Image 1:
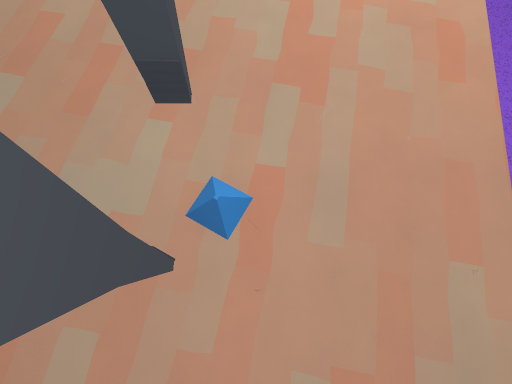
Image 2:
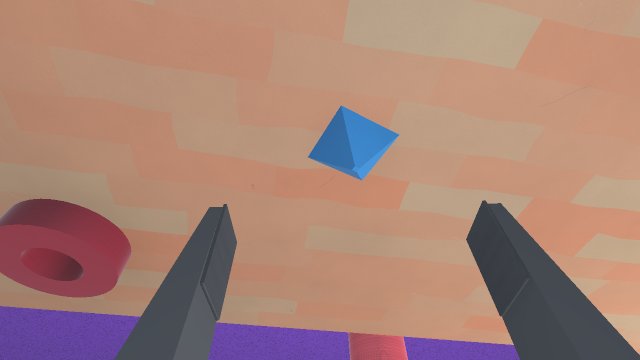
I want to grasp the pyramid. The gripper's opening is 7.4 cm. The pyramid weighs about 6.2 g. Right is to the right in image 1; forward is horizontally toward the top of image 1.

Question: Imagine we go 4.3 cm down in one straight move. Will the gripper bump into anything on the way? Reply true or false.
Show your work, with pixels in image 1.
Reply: Path of the gripper's tip: (164, 172) to (185, 204)
Height above the table: 6.5 cm to 2.2 cm
Nothing is in the way.
Answer: false
